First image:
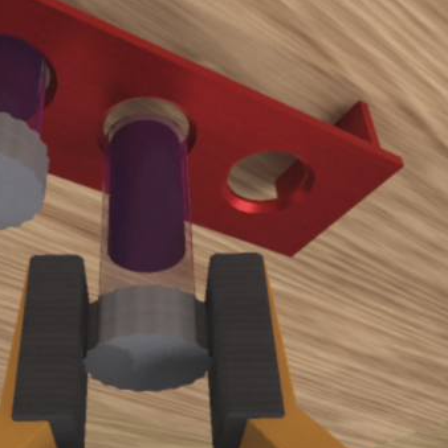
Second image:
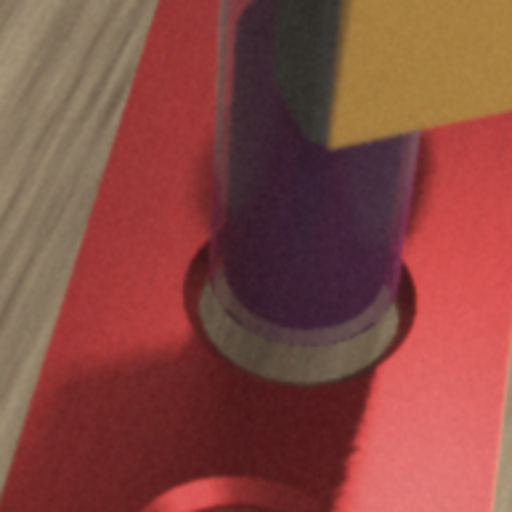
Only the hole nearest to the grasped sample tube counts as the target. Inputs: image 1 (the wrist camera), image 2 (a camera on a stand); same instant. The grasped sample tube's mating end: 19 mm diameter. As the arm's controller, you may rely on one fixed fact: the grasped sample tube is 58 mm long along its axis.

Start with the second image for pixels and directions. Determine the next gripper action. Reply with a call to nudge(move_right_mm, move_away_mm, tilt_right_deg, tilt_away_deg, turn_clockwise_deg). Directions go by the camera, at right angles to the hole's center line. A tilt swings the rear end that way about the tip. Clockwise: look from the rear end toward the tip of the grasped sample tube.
nudge(-0.1, -0.3, 0, 0, 0)
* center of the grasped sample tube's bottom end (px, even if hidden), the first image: (145, 140)
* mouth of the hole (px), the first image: (146, 135)
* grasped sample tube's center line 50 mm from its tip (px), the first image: (147, 327)
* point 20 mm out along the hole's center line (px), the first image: (147, 200)
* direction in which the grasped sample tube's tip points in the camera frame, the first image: [-0.01, -0.80, 0.60]
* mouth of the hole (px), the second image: (300, 294)
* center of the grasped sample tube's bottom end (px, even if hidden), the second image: (303, 280)
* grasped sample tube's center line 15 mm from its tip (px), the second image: (312, 174)
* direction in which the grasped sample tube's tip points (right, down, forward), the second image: [-0.05, 0.67, 0.74]
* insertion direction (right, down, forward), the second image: [-0.05, 0.67, 0.74]
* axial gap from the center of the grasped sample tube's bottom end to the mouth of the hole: 1.8 mm
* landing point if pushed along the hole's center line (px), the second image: (302, 292)
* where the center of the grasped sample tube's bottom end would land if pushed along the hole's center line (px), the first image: (145, 135)
